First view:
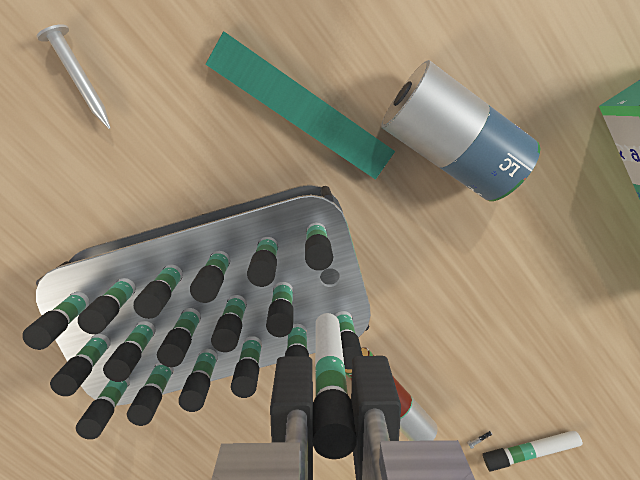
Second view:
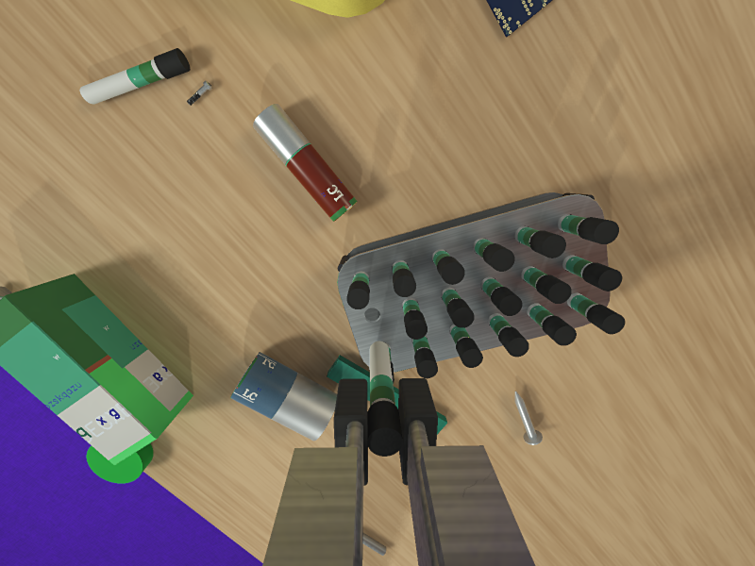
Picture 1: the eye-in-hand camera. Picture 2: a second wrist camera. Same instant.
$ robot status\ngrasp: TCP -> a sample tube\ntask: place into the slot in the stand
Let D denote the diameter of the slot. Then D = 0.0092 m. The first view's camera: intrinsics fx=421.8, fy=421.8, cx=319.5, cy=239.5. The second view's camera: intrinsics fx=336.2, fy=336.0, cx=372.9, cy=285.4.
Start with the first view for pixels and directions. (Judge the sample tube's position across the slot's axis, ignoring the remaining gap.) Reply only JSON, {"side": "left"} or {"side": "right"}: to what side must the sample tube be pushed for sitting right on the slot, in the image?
{"side": "right"}
